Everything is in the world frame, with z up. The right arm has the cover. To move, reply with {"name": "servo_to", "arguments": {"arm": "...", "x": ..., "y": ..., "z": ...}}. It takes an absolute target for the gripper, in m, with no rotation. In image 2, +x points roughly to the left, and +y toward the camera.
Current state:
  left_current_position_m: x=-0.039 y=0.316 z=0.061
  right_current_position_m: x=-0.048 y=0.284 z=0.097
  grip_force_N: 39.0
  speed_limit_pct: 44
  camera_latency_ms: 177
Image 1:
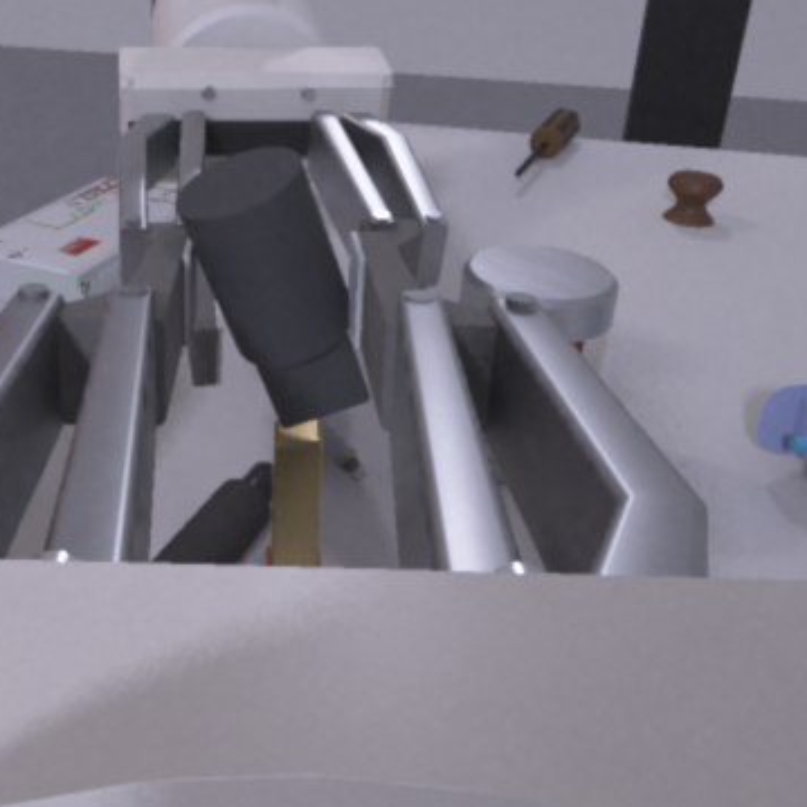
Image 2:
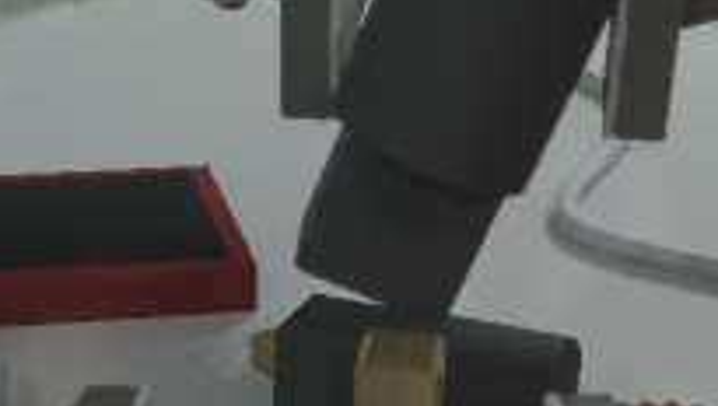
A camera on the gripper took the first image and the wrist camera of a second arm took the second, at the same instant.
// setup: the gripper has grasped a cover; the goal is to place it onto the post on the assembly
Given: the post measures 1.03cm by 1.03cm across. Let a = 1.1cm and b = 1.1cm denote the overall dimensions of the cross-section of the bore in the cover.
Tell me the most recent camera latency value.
177 ms

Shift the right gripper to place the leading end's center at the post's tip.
{"name": "servo_to", "arguments": {"arm": "right", "x": -0.052, "y": 0.283, "z": 0.088}}

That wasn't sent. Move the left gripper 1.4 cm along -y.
{"name": "servo_to", "arguments": {"arm": "left", "x": -0.039, "y": 0.302, "z": 0.061}}
